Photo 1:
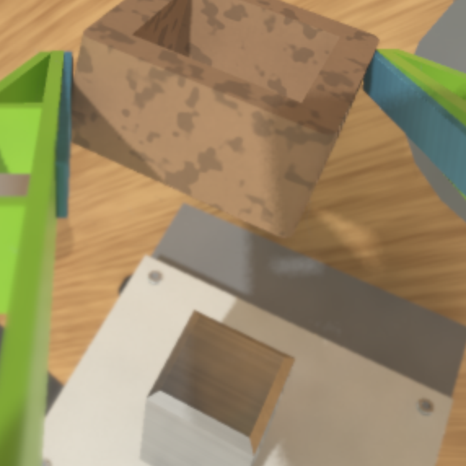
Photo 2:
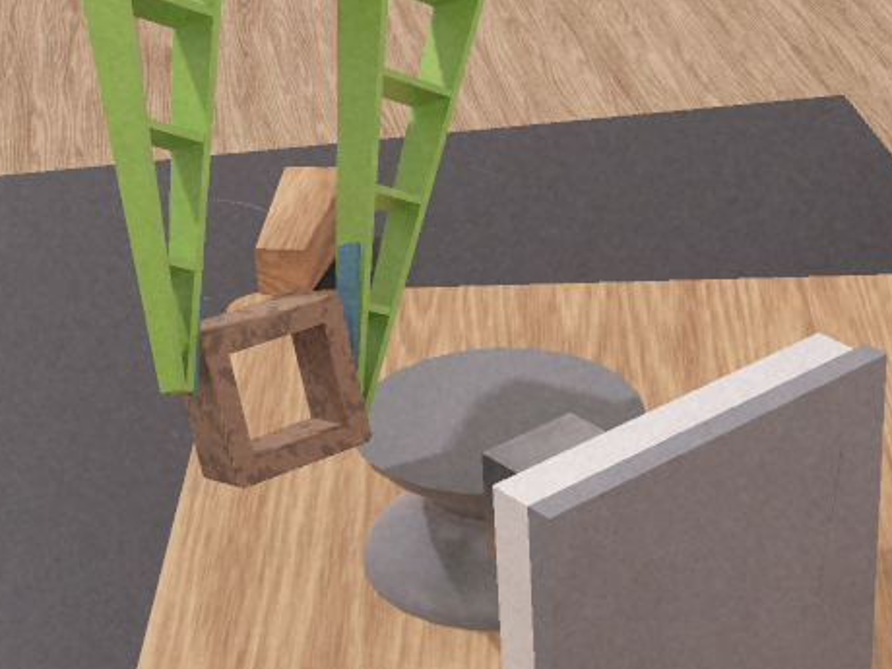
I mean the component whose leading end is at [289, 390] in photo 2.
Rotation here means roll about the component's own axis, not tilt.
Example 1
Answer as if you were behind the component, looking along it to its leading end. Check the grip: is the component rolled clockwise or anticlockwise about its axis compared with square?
clockwise

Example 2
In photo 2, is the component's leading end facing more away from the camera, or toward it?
toward

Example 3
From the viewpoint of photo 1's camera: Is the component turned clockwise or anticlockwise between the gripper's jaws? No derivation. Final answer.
clockwise

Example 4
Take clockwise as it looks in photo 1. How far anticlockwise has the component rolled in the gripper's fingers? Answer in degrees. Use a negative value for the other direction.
-27
